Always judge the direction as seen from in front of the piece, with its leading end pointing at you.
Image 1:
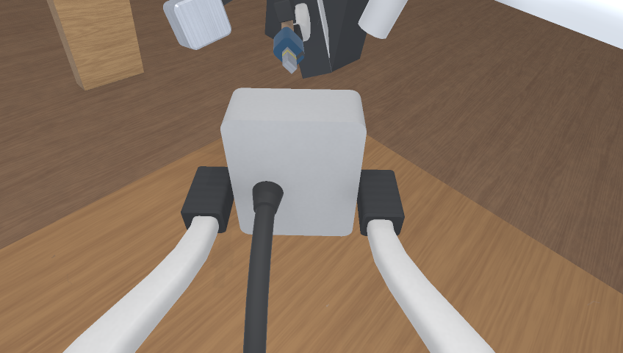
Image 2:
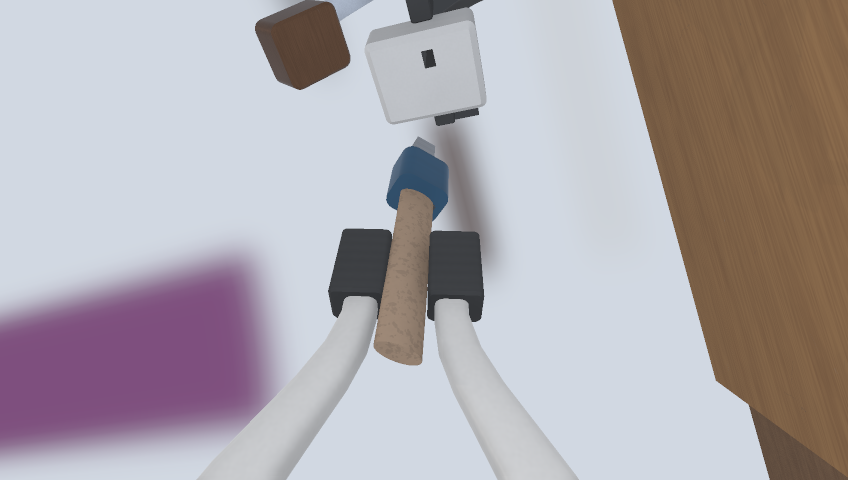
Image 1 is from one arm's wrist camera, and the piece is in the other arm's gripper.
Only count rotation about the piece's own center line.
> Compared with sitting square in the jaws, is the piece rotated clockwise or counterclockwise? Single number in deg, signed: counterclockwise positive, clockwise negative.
30
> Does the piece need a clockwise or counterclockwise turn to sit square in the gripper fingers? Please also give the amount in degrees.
clockwise, 30°
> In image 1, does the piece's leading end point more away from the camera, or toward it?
toward
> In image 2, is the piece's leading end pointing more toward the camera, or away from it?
away
